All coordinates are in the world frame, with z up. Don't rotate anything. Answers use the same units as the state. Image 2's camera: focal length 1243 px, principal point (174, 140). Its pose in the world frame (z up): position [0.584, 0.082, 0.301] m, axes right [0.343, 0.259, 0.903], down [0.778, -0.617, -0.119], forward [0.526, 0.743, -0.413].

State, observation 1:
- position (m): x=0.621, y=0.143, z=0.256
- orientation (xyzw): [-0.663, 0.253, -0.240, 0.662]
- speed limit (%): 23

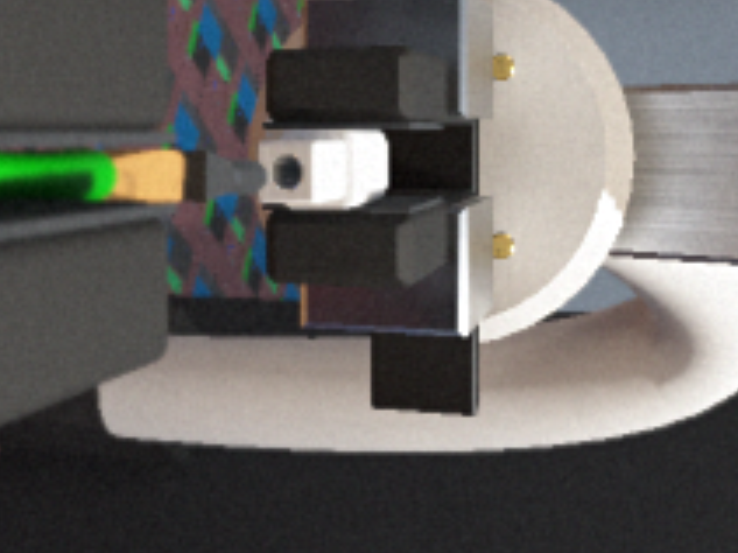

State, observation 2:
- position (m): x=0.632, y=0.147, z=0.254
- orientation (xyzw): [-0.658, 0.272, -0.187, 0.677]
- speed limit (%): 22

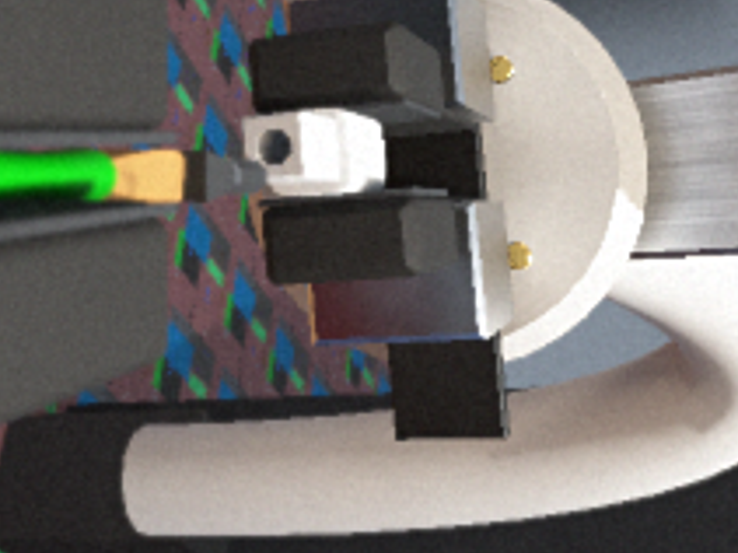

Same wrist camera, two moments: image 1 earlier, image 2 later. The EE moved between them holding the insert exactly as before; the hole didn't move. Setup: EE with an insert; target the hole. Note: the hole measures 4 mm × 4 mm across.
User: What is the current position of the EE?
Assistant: x=0.632, y=0.147, z=0.254
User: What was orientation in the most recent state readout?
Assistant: [-0.658, 0.272, -0.187, 0.677]
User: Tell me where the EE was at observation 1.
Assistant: x=0.621, y=0.143, z=0.256
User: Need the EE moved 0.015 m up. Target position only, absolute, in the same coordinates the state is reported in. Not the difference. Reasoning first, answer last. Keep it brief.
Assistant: Now at x=0.632, y=0.147, z=0.254
Move by x=0.000, y=0.000, z=0.015
x: 0.632 + 0.000 = 0.632
y: 0.147 + 0.000 = 0.147
z: 0.254 + 0.015 = 0.269
Final answer: x=0.632, y=0.147, z=0.269
